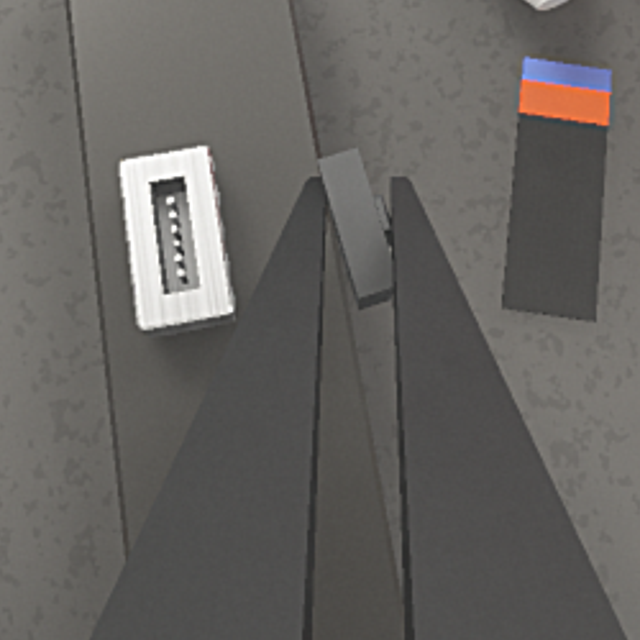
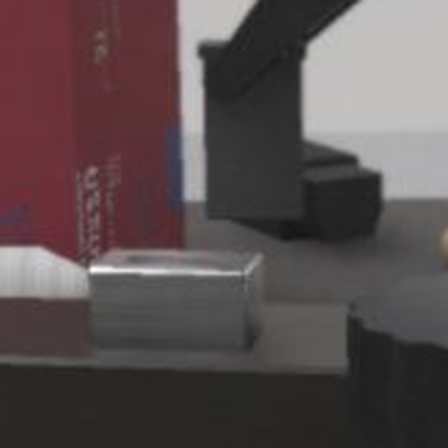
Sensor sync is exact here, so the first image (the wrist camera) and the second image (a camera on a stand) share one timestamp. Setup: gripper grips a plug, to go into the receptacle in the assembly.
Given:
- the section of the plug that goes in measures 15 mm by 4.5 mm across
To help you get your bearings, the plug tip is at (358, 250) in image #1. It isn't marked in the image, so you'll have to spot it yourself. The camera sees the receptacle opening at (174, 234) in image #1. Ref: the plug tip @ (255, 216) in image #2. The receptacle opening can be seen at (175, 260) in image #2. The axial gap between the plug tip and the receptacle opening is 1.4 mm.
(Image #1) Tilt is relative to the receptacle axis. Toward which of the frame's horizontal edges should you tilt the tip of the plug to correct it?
Toward the bottom edge
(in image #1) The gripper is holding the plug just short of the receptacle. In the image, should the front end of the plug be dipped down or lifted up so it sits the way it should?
down
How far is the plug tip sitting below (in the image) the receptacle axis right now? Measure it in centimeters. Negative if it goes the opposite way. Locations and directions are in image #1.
0.23
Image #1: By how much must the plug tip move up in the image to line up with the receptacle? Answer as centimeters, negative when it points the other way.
0.23
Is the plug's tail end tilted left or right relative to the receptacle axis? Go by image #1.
Left
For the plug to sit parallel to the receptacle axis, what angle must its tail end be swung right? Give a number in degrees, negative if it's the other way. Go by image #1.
3
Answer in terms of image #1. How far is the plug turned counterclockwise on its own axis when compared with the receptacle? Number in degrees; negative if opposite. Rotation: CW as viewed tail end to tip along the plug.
6
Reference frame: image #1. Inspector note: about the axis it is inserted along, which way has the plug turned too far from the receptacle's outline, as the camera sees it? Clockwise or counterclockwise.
counterclockwise
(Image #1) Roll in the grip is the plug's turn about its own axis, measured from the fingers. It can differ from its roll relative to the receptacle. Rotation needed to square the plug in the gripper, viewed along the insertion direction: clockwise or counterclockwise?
Clockwise
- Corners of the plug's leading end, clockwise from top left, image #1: (326, 202), (357, 193), (390, 300), (358, 310)
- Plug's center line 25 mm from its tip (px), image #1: (358, 224)
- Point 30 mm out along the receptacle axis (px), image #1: (152, 190)
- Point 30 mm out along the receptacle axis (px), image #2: (169, 54)
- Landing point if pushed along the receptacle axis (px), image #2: (255, 225)
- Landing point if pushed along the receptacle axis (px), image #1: (357, 252)
